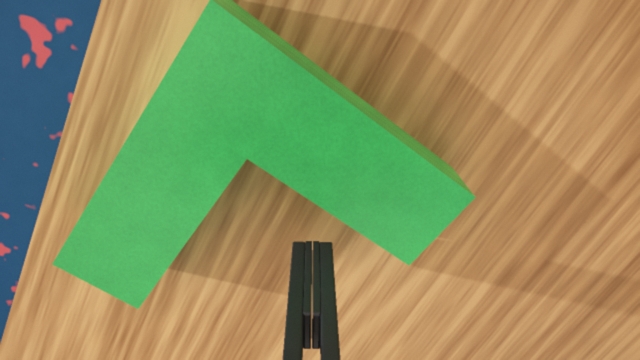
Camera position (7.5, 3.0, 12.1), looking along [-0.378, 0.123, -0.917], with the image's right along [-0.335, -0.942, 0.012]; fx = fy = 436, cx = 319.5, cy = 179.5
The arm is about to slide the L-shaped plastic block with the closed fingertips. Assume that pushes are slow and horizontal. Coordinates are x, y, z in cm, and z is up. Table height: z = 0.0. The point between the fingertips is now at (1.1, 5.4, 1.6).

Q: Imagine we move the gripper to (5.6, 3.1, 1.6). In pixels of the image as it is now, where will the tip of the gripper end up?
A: (337, 75)

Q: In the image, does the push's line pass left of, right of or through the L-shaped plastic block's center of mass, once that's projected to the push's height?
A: Right of it

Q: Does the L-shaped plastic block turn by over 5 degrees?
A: Yes

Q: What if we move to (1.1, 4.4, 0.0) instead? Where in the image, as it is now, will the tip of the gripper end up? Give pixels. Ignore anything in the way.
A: (343, 218)

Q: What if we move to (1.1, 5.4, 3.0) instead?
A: (312, 287)

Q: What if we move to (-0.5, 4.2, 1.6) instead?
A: (367, 287)

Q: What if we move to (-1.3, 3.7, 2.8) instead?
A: (399, 330)

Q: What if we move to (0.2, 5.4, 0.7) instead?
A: (320, 262)
